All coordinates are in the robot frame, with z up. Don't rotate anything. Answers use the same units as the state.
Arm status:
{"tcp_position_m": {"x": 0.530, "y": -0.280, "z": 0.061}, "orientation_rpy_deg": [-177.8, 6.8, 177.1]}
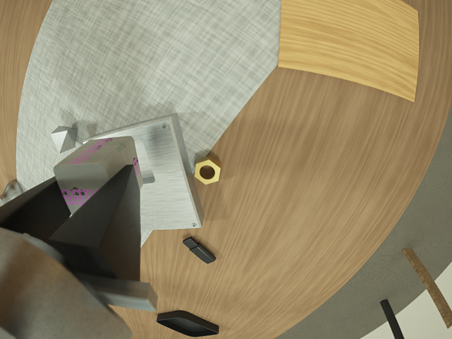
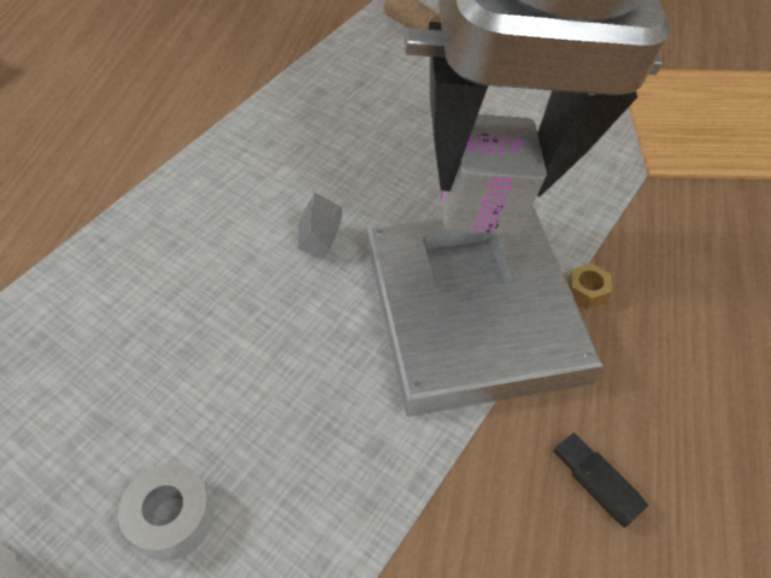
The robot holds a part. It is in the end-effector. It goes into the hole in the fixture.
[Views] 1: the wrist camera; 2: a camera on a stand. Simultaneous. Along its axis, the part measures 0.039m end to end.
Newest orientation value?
[-177.8, 6.8, 177.1]

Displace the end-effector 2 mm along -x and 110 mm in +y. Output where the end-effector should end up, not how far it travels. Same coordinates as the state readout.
{"x": 0.528, "y": -0.170, "z": 0.061}

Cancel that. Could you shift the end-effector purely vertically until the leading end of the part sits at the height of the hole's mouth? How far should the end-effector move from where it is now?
{"x": 0.000, "y": 0.000, "z": -0.026}
